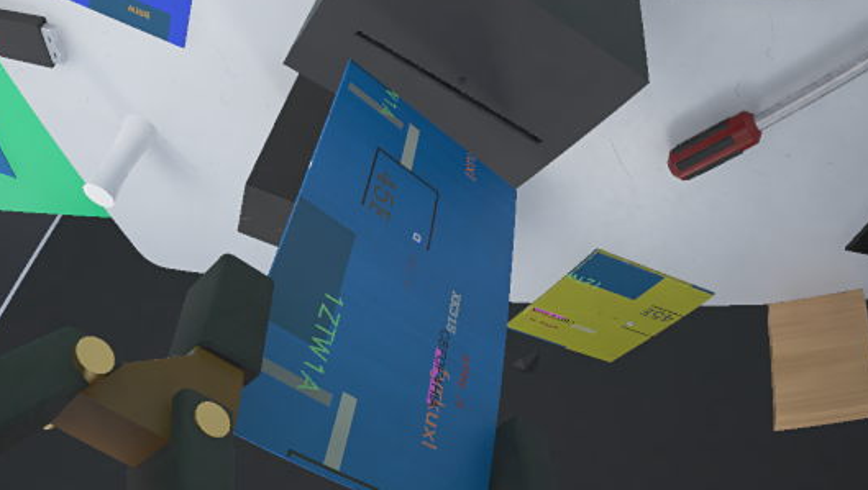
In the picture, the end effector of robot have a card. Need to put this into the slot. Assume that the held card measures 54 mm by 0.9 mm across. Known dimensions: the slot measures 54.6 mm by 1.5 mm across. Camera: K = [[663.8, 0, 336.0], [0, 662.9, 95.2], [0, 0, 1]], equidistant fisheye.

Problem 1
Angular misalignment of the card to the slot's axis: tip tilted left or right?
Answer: Left
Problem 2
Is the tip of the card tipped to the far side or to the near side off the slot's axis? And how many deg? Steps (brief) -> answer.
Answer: Tip at x=438, y=129
50 mm back along its center line: x=403, y=307
If it were straight, that would be at x=389, y=316
The difference has a component of 10.7 px to the near side
At about 2.43 px/mm, that's 10.7 / 2.43 = 4.4 mm
Its tail end leans asin(4.4 / 50) = 5° that way, so its tip points to the far side
Answer: 5 deg to the far side
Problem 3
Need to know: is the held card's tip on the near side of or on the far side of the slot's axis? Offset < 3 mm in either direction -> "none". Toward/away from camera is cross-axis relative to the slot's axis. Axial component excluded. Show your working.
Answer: Tip at x=438, y=129, slot at x=452, y=90
Gap along the axis ≈ 11.8 mm
Pushed straight in, it lands at x=446, y=95
Its miss has a component of 6.5 px to the far side
Scale that way ≈ 2.96 px/mm
Offset = 6.5 / 2.96 = 2.2 mm
Answer: none
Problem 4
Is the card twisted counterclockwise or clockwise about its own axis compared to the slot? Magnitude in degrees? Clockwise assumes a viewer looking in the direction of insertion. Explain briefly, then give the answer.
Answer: Across its tip, its midline runs from x=355, y=63 to x=512, y=187
Matched to the slot, that would run from x=344, y=75 to x=524, y=178
So it's rolled about 10° clockwise
Answer: 10 deg clockwise
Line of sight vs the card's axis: 42 deg
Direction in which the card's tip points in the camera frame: [0.23, -0.62, 0.75]
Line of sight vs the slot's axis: 43 deg
